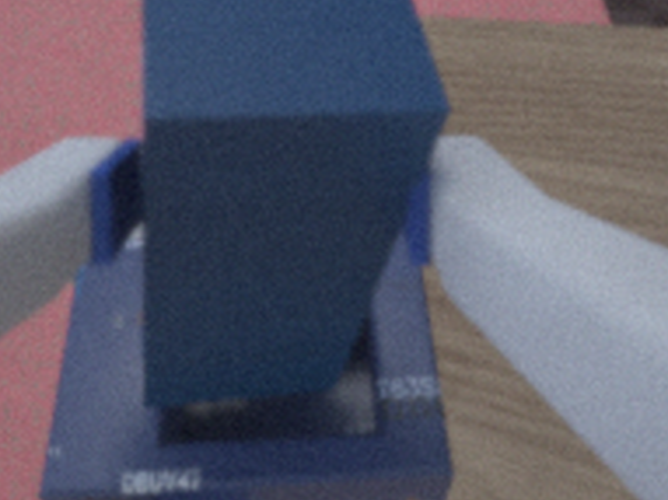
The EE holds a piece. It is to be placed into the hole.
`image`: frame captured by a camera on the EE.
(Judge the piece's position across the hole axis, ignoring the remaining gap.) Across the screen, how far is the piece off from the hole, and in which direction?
5.6 mm to the left
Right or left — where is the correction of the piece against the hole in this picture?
Right
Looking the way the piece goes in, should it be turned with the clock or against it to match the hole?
With it
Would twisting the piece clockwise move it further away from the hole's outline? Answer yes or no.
No
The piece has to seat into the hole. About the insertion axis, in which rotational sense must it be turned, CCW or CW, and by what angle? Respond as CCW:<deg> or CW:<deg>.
CW:6
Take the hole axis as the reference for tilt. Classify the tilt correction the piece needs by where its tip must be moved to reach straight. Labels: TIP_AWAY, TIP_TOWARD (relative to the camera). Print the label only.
TIP_TOWARD
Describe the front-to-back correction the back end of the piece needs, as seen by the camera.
Leaning away from the camera
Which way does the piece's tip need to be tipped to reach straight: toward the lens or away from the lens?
Toward the lens, by 2°.
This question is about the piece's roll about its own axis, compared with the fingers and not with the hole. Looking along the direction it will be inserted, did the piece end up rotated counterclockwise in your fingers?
Yes
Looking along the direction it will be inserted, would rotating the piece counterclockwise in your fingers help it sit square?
No
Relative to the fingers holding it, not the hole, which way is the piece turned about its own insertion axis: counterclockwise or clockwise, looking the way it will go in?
Counterclockwise
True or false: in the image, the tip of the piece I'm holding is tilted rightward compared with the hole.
False
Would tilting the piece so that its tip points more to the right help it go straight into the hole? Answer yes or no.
yes
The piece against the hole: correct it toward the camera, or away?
toward the camera
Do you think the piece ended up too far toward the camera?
No
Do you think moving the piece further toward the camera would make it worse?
No
